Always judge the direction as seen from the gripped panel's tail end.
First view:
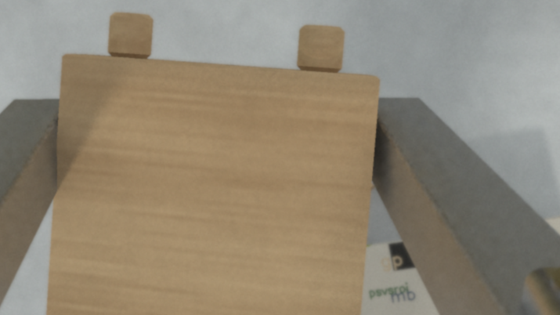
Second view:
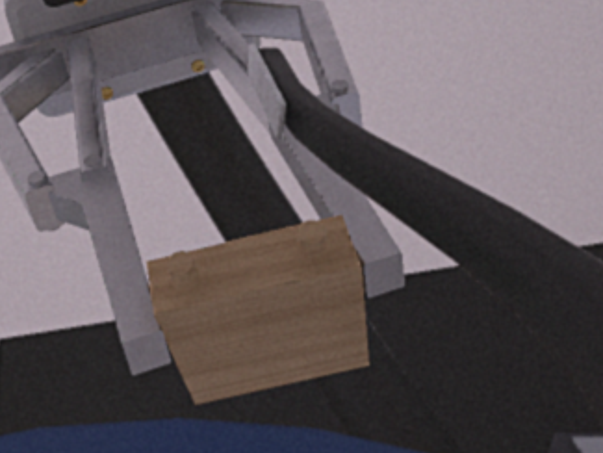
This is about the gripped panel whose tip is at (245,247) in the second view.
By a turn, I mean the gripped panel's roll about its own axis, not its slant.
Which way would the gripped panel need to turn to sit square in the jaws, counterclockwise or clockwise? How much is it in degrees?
clockwise, 7 degrees
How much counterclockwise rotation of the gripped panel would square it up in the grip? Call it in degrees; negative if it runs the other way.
-7
